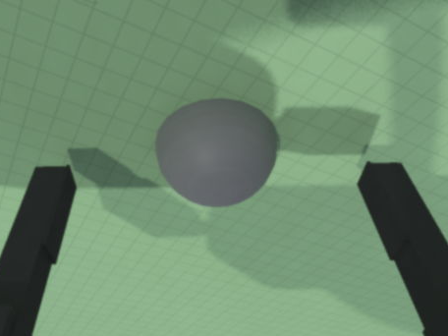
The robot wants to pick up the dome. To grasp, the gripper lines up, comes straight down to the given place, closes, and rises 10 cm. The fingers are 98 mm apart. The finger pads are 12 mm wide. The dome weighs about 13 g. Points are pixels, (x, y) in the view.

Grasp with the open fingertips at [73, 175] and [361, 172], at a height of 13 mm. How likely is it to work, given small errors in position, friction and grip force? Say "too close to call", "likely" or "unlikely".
too close to call
